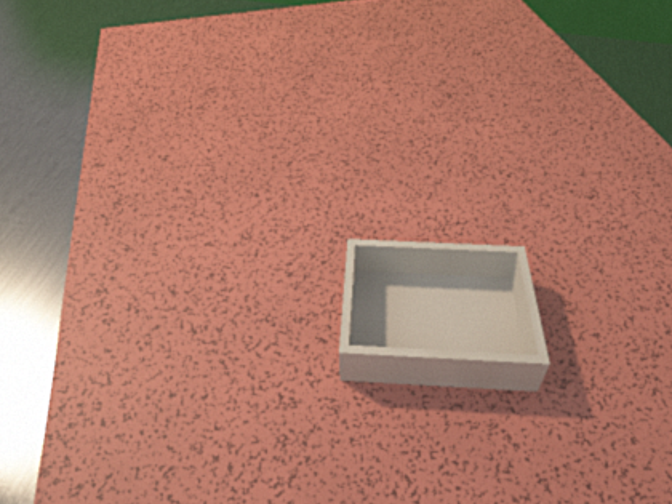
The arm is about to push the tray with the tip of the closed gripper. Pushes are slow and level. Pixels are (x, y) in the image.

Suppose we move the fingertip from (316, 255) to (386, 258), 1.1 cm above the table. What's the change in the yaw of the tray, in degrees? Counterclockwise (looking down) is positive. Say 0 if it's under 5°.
-17
